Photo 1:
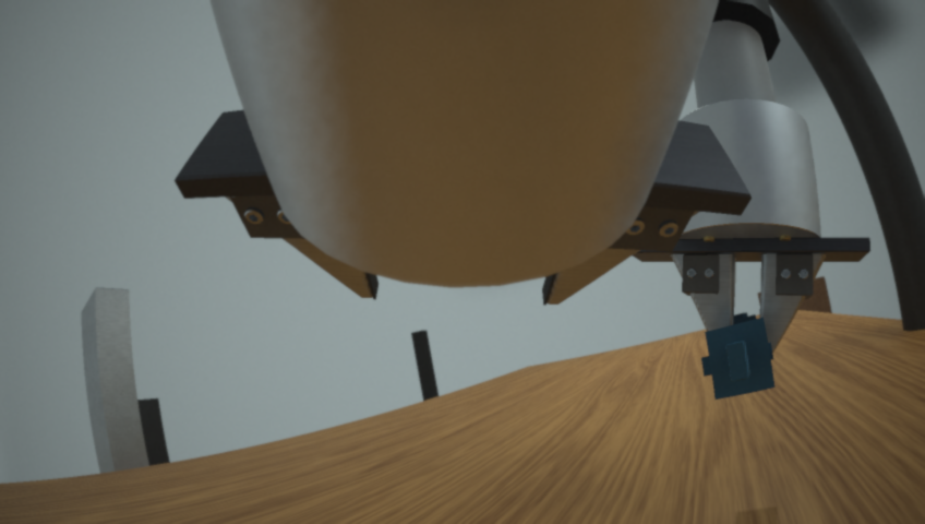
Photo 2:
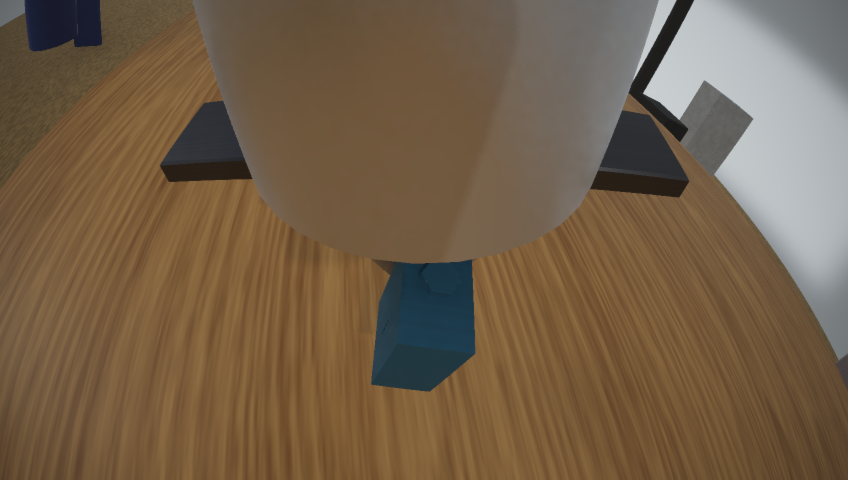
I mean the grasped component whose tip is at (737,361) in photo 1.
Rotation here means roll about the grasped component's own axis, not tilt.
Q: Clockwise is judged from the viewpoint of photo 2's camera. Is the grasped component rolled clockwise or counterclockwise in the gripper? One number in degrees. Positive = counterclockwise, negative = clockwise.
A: -16
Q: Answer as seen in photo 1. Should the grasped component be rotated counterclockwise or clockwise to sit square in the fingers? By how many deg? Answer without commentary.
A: Clockwise, 16°
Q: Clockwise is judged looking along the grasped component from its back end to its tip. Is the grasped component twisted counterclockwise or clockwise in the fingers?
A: Clockwise
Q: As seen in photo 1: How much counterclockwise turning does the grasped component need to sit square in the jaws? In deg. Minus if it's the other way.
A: -16
